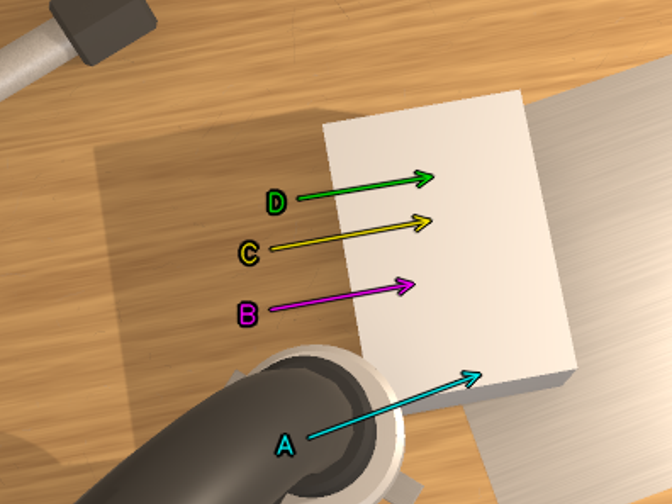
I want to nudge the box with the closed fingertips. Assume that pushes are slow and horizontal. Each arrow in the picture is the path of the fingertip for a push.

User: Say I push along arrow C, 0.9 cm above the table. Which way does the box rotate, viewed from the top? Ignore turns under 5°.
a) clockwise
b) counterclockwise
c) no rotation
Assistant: a

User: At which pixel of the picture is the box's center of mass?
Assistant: [446, 260]

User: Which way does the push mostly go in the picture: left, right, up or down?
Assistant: right
